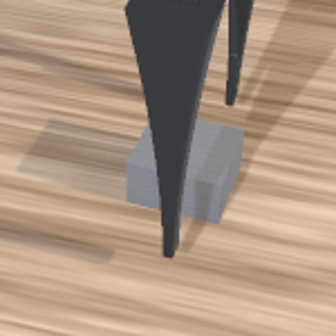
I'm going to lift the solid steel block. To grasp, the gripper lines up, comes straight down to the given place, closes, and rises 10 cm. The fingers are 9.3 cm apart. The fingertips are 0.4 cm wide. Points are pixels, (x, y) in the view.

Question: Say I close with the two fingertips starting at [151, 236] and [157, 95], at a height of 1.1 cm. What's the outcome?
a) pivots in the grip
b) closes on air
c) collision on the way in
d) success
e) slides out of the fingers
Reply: d
